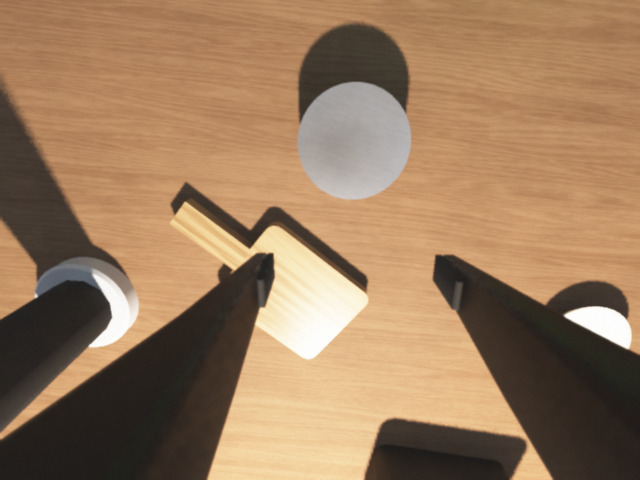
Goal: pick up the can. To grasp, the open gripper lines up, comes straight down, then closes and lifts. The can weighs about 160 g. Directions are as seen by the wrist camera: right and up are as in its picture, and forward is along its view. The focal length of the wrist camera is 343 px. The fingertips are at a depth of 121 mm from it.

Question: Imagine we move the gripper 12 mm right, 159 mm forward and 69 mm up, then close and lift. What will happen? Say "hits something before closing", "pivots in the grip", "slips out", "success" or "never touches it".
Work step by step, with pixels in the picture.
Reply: Open fingertips: (315, 167) and (384, 167)
Their height above the table: 18 mm
Way in: a finger hits the can at (390, 164).
Answer: hits something before closing

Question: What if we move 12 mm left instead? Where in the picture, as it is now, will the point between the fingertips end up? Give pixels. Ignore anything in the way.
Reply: (318, 266)

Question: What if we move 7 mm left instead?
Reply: (334, 266)

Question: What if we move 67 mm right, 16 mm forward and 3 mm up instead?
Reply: (517, 254)

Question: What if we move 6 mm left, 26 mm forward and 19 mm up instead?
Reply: (333, 216)

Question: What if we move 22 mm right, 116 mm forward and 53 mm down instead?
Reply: (368, 330)

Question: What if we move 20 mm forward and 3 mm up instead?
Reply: (348, 254)

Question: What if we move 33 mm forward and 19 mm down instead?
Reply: (346, 302)

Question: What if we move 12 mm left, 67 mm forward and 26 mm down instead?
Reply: (320, 304)
